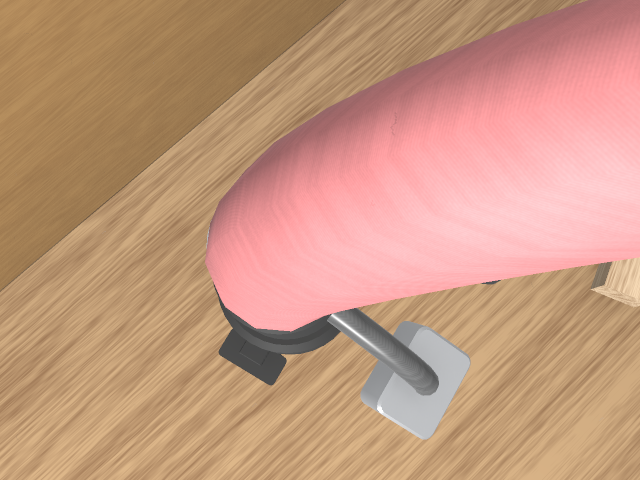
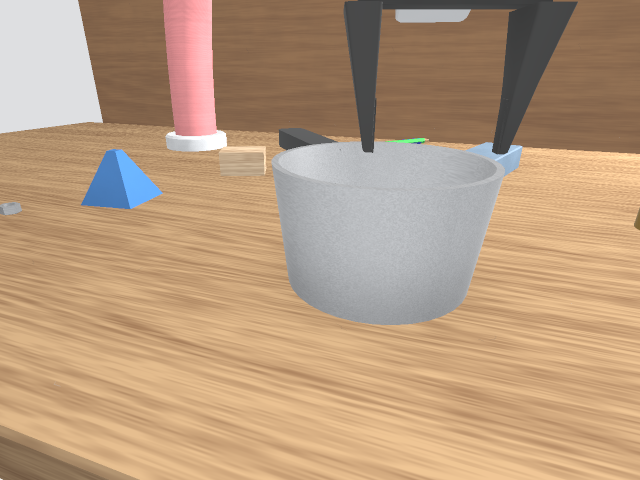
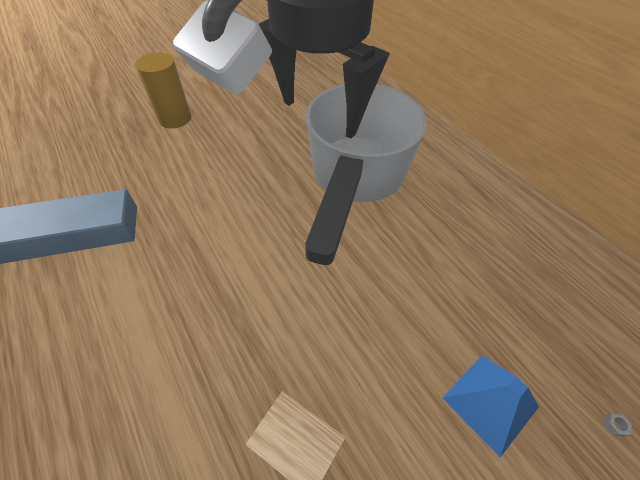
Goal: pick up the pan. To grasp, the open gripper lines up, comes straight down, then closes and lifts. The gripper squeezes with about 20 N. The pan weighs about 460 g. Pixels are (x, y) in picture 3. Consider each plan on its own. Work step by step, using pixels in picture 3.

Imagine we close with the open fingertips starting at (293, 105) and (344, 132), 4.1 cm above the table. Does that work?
Way in: clear.
The fingers overlap it by 2.5 cm from their tips.
Width at the pads: 0.5 cm
Once gripped, the pads press on it about 5° from head-on.
Weight: about 460 g
Center of mass: (360, 152), 5.7 cm horizontally from the middle of where it's gripped
The pads can hold that.
Answer: Yes

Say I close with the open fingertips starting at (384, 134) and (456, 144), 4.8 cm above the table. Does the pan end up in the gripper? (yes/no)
Way in: clear.
The fingers overlap it by 1.8 cm from their tips.
Width at the pads: 0.5 cm
Once gripped, the pads press on it about 5° from head-on.
Weight: about 460 g
Center of mass: (360, 152), 5.6 cm horizontally from the middle of where it's gripped
The pads can hold that.
Answer: yes
